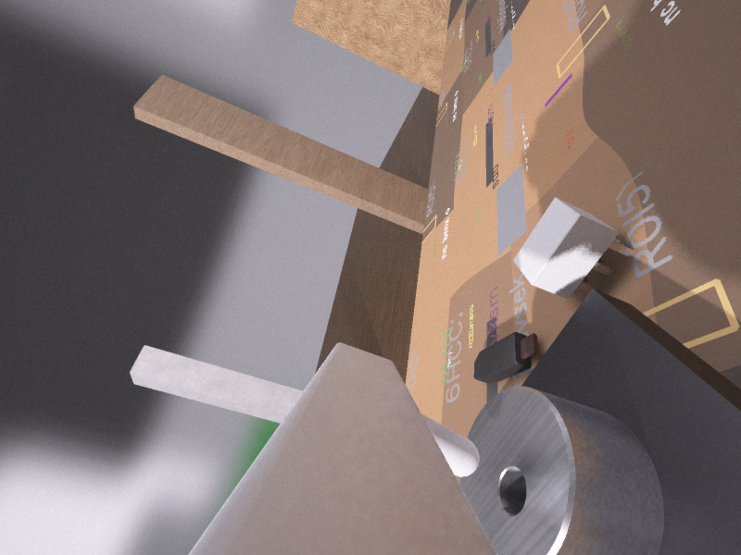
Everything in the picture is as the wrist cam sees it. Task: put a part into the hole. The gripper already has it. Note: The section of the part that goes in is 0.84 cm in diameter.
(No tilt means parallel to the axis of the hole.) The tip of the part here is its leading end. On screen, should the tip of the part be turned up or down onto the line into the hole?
up
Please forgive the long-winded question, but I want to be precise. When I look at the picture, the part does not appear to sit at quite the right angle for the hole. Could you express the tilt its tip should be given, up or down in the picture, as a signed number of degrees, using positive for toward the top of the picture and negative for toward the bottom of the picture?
+9.8°
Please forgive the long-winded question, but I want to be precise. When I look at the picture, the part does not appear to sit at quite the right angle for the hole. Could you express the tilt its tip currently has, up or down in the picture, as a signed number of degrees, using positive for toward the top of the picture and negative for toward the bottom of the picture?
-9.8°
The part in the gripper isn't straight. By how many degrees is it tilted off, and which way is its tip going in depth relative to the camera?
6.3°, tip away from the camera
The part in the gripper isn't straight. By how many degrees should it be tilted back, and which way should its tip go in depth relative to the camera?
6.3°, tip toward the camera
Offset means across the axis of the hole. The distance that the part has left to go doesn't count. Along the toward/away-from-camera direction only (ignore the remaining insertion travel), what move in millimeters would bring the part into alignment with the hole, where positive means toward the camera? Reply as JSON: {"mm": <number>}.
{"mm": 5.4}
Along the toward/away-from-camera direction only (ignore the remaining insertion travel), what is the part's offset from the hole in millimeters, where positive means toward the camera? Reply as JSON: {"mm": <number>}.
{"mm": -5.4}
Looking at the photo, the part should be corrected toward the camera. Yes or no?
Yes
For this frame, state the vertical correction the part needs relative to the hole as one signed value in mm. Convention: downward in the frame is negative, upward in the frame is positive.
-3.4 mm
